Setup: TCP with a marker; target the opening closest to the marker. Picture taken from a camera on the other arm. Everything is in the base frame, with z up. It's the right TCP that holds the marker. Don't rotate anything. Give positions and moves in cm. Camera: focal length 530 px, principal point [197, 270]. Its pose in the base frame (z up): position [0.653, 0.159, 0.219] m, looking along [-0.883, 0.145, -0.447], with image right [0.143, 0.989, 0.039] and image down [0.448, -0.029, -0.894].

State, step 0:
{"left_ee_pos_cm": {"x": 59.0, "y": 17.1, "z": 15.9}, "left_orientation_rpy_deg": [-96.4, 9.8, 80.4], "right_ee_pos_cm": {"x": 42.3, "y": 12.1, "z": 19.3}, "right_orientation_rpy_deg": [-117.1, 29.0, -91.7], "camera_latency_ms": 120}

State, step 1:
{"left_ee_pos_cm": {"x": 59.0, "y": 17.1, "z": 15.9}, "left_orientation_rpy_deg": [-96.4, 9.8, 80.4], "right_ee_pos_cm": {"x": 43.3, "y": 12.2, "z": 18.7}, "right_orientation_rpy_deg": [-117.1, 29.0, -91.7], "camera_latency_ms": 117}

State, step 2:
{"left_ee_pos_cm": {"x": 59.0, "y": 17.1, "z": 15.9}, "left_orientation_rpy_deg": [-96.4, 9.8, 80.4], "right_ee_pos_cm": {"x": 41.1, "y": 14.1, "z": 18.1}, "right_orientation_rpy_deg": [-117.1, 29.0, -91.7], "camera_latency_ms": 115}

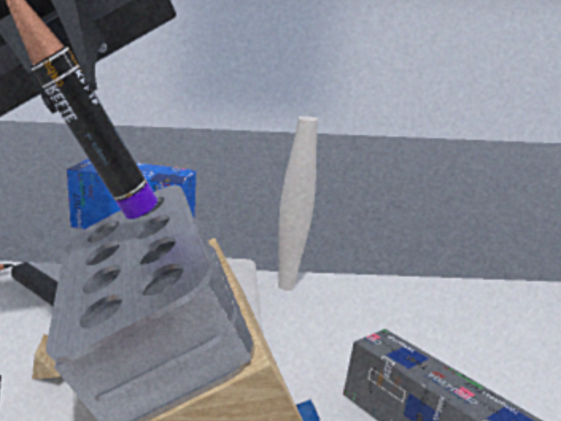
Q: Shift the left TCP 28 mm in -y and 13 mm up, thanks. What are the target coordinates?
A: {"x": 59.0, "y": 14.3, "z": 17.2}
